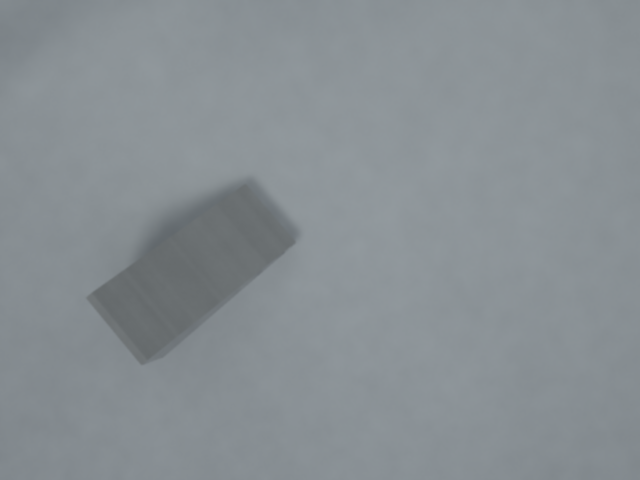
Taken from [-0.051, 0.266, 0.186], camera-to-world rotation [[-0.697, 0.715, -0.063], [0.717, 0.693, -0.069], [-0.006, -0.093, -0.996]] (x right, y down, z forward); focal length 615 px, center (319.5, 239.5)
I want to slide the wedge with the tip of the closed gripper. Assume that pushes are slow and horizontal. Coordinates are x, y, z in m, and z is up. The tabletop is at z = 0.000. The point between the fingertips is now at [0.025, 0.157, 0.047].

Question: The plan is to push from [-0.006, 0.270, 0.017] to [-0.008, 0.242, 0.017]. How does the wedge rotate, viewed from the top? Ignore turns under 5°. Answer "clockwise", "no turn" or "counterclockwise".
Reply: clockwise
